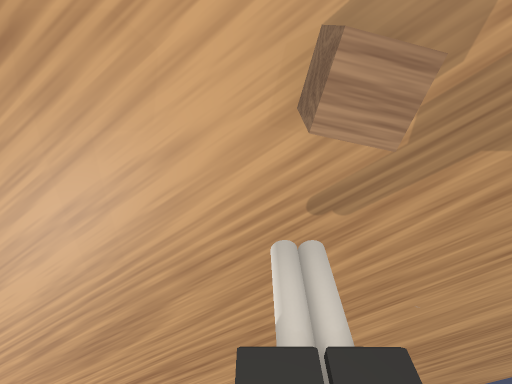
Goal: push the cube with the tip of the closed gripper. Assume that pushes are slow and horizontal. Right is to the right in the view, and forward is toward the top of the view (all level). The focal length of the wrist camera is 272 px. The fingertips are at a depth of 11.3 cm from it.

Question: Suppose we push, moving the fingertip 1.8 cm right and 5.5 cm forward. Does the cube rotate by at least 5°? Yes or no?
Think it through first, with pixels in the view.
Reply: The push goes from [297, 248] to [369, 116].
In the view, it goes mostly up.
The center of mass is at [357, 86].
The push's line passes right of the center of mass.
Pushing up, right of the center of mass, turns it counterclockwise.
Answer: Yes
